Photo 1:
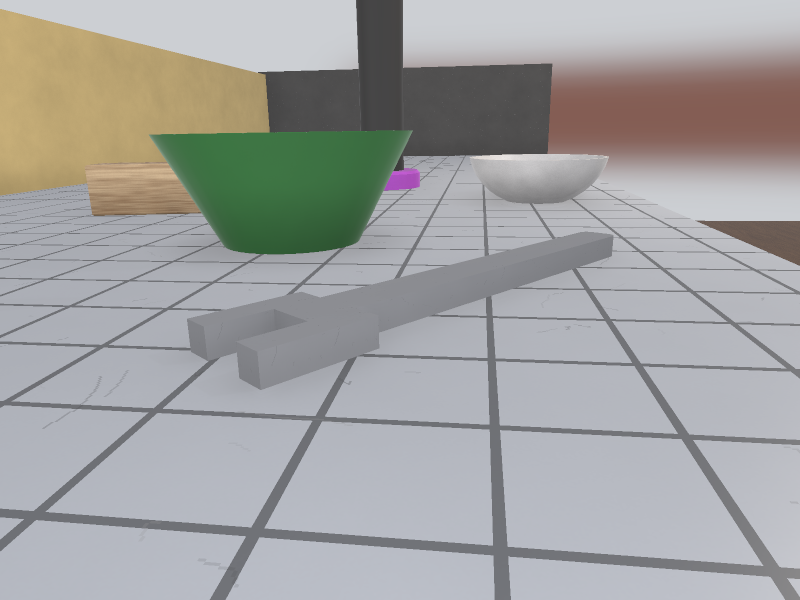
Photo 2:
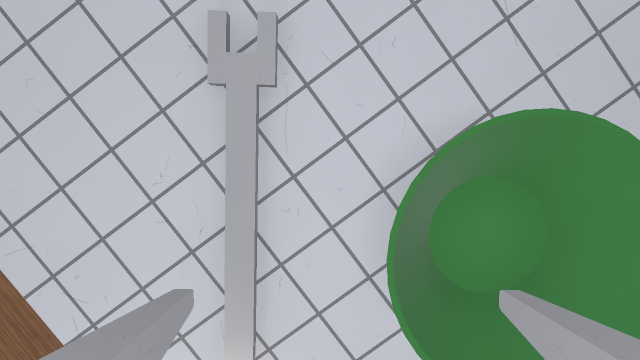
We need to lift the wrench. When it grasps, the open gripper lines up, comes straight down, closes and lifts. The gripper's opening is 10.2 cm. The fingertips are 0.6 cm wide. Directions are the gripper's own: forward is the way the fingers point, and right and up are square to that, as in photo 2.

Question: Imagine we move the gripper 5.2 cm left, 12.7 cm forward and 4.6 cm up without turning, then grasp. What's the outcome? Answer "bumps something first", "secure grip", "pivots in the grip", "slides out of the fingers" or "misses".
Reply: secure grip
